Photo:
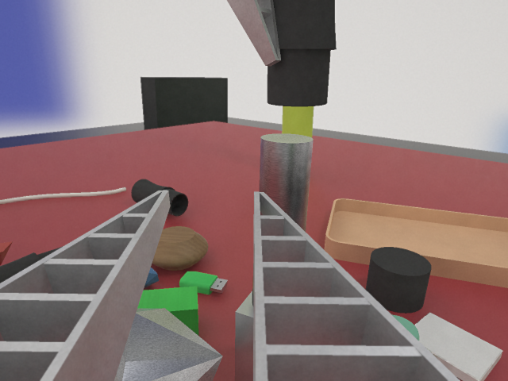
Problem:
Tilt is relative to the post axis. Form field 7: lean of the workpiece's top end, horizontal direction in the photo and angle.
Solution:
Left, 1.5°

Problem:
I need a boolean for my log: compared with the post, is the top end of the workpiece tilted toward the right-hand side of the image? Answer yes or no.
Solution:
no

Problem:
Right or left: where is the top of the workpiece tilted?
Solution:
left

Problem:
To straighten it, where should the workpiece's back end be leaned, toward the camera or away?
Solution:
It should be leaned away from the camera.

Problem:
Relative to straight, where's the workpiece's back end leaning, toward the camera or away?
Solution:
It's leaning toward the camera.

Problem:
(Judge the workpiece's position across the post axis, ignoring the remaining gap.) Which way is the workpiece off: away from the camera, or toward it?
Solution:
away

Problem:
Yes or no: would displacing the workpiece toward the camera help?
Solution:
Yes

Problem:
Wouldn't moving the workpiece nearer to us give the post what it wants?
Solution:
Yes

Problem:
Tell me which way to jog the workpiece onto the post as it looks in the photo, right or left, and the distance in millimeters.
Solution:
Left, 3.5 millimeters

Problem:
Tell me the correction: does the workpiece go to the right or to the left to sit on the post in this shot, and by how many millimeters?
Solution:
To the left, 3.5 millimeters
